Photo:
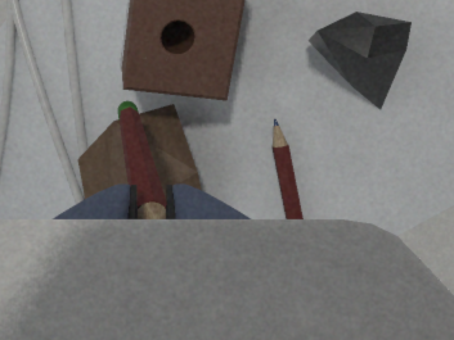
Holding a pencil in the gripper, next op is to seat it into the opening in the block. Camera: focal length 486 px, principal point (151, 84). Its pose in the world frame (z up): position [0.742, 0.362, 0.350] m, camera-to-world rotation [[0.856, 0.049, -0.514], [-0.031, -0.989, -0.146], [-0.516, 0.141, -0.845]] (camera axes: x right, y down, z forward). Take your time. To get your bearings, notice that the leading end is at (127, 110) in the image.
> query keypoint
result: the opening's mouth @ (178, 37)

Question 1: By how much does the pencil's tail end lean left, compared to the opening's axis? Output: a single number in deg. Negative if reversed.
-1.5
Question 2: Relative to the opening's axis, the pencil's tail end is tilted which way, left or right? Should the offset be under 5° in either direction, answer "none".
none
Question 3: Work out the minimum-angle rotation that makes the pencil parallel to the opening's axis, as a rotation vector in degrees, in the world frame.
[3, -2, -3]
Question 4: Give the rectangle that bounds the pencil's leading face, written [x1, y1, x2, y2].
[119, 102, 135, 117]
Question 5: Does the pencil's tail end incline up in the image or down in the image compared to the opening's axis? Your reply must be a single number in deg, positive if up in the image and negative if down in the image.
4.3
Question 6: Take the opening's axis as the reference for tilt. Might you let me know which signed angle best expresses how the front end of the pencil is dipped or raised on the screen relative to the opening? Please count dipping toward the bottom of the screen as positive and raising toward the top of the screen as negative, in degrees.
+4.3°
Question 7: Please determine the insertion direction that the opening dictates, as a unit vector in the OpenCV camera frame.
[-0.07, -0.25, 0.96]
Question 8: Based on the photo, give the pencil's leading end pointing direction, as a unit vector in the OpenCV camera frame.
[-0.10, -0.18, 0.98]
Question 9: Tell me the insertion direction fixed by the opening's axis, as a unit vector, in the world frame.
[-0.57, 0.11, -0.81]
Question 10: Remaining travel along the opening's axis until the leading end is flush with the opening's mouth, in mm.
Unclear when looking along the axis: probably 0 to 4 mm. A look from the side would settle it.
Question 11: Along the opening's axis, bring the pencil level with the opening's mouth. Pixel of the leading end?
(127, 109)
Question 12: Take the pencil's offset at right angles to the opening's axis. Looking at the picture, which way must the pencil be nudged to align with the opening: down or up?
Up
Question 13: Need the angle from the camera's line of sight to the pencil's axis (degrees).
13.6°
